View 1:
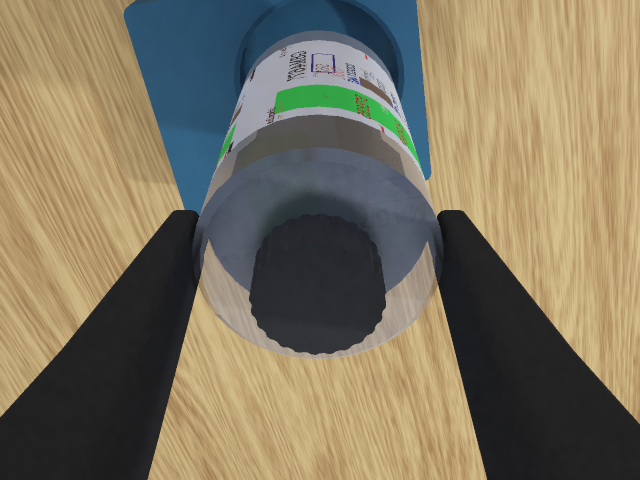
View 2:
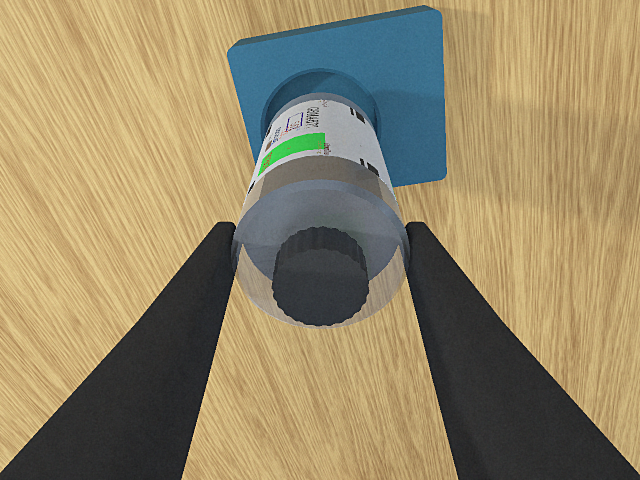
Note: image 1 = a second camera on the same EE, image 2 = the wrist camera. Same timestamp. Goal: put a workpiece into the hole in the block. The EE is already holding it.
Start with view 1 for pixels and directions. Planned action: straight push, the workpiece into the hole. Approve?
Yes. It's lined up and straight, so slide it straight in.
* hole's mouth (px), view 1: (319, 82)
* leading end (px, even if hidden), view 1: (318, 108)
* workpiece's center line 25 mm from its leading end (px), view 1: (318, 135)
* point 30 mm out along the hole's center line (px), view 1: (319, 108)
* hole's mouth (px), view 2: (321, 131)
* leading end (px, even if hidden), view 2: (320, 148)
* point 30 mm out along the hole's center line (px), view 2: (320, 151)
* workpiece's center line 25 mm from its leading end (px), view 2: (320, 167)
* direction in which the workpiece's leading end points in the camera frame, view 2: [0.00, -0.52, 0.85]
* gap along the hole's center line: 28.0 mm
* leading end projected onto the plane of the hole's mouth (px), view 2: (321, 130)
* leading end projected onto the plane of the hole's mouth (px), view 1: (319, 84)
